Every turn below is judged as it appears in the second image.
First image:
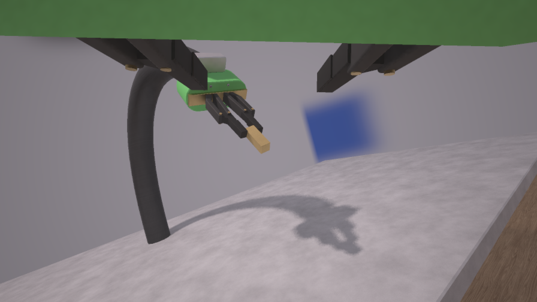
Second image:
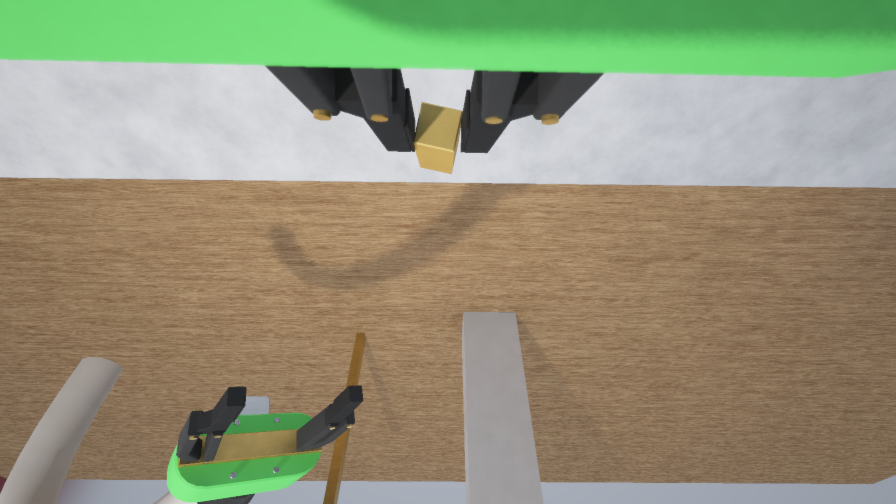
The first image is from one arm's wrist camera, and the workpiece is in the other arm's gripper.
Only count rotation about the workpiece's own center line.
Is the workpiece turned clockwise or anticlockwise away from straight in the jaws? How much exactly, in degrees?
Clockwise, 12°
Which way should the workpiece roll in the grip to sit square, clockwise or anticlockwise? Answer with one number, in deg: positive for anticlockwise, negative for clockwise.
12
